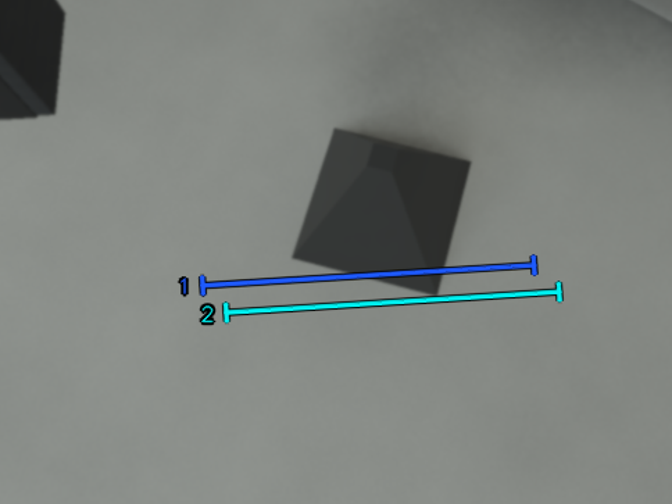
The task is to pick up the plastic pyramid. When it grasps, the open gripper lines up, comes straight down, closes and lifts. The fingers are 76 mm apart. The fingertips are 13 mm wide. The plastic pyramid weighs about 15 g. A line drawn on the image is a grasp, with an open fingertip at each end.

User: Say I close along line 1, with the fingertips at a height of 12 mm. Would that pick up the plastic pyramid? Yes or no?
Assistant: No
